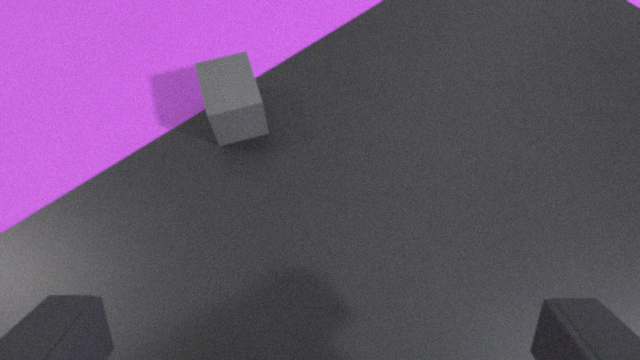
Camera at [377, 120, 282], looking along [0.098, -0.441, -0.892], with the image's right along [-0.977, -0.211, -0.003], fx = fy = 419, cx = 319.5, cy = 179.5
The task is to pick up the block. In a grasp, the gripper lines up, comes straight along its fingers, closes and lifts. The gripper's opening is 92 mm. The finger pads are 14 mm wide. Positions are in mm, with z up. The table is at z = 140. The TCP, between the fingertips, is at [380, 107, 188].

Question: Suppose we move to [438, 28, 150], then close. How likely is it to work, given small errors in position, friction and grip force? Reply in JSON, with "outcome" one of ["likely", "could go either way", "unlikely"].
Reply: {"outcome": "likely"}
